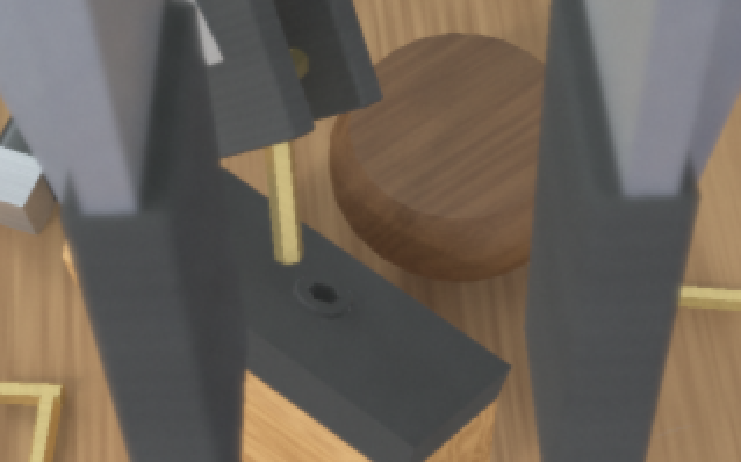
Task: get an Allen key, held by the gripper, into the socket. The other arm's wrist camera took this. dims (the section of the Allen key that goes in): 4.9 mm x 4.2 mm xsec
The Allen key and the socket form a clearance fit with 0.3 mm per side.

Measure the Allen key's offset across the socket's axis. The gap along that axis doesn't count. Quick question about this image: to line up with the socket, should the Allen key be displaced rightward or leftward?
It should be displaced rightward.
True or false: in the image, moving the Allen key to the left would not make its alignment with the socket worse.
False
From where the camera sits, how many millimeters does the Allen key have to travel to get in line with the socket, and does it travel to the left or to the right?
7.3 mm, to the right
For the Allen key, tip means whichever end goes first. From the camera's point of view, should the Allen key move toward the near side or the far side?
Toward the near side.
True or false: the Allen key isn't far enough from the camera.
False
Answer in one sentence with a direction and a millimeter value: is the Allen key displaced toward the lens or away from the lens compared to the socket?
It is displaced 1.2 mm away from the lens.
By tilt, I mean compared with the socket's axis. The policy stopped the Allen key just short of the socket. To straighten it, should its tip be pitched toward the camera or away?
Its tip should be pitched away from the camera.
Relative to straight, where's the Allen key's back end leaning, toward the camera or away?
It's leaning away from the camera.
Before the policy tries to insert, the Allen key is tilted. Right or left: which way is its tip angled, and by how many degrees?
Right, 20 degrees
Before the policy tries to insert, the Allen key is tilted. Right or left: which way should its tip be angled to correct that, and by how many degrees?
Left, 20 degrees
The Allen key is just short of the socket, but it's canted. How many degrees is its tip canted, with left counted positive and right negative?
-20°
